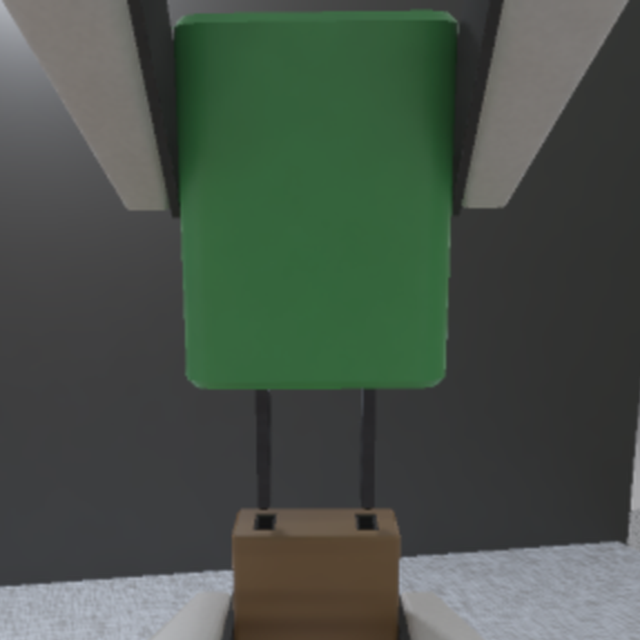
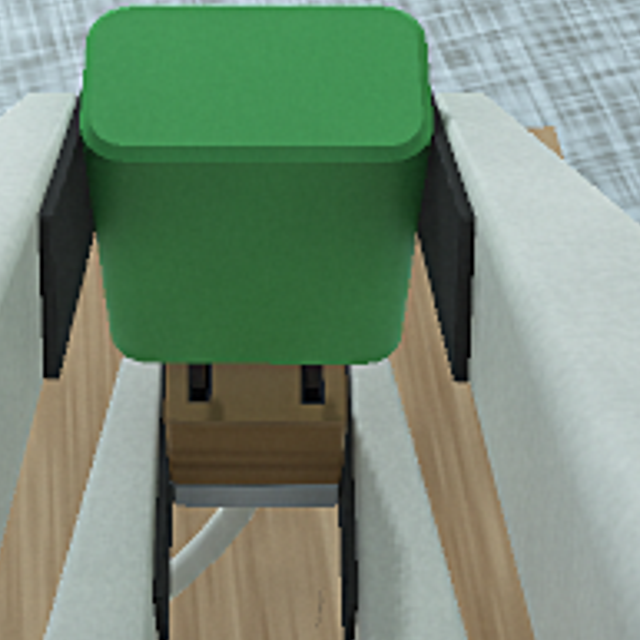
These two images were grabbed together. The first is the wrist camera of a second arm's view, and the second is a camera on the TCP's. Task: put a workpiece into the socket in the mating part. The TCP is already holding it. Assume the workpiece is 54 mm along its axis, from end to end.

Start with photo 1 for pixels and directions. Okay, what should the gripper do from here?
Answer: It's lined up and straight, so slide it straight in.
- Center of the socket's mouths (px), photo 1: (315, 521)
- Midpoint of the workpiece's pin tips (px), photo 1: (315, 503)
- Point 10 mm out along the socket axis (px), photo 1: (315, 443)
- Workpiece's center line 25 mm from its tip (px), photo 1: (315, 297)
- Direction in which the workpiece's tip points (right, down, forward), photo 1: [0.01, 0.95, 0.32]
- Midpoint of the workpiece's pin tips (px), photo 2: (255, 363)
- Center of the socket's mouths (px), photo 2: (255, 372)
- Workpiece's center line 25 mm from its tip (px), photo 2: (255, 249)
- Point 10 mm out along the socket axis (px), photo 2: (255, 331)
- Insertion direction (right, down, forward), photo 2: [0.02, 0.60, 0.80]
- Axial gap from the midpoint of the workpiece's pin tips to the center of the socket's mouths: 2.3 mm
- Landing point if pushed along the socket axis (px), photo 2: (255, 372)
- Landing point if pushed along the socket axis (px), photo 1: (315, 521)
